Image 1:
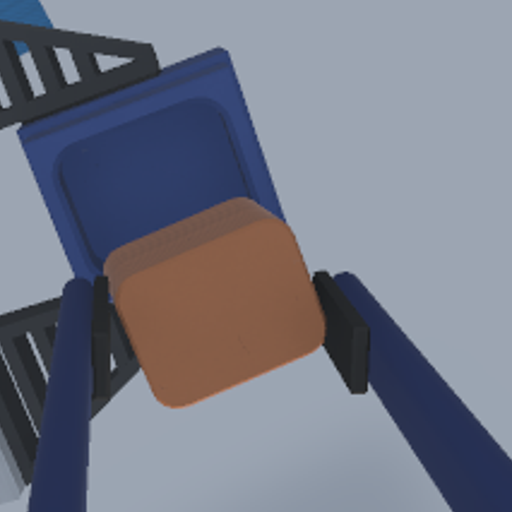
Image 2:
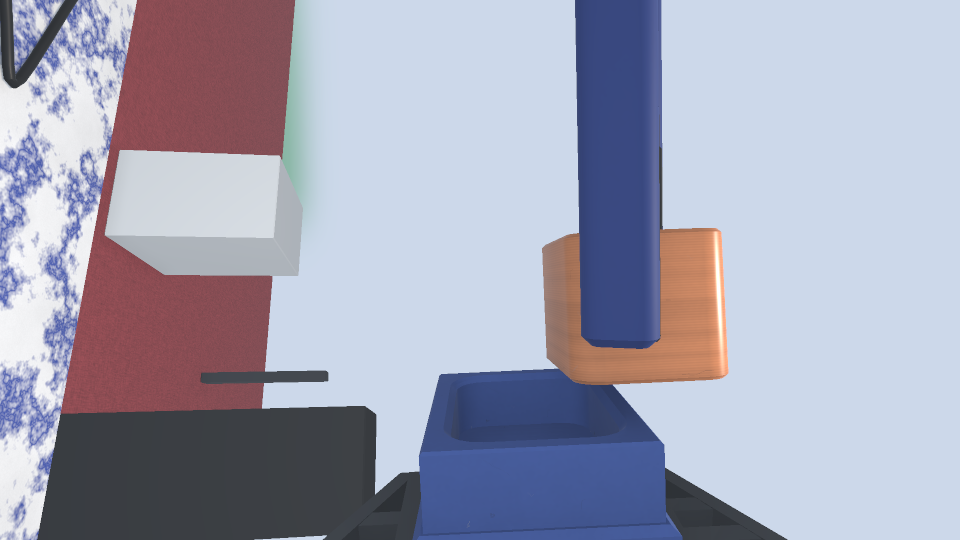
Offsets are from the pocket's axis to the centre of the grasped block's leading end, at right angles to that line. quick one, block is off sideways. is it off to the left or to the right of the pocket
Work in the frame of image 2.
to the right
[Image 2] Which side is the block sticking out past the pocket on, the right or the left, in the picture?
right
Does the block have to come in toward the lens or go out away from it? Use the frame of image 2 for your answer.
in
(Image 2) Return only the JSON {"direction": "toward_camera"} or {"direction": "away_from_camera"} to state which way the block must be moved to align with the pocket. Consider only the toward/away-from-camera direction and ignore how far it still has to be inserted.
{"direction": "toward_camera"}
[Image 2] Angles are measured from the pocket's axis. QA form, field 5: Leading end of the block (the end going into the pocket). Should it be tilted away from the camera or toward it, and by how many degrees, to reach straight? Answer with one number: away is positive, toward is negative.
6°
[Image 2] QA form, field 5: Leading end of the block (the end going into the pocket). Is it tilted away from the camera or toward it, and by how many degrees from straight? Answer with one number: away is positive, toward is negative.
-6°
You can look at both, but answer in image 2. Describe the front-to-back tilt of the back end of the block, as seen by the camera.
Leaning away from the camera
